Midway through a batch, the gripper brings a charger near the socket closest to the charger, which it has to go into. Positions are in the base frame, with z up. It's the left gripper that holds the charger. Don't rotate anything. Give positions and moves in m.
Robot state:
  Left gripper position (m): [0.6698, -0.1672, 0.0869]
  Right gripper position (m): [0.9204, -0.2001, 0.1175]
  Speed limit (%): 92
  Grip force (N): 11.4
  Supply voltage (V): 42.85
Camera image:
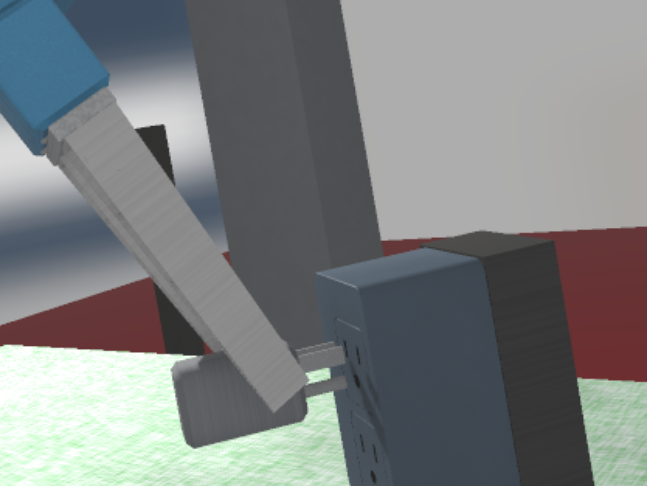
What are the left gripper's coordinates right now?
[0.6698, -0.1672, 0.0869]
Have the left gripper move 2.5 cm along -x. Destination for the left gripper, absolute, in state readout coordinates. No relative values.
[0.6448, -0.1672, 0.0869]
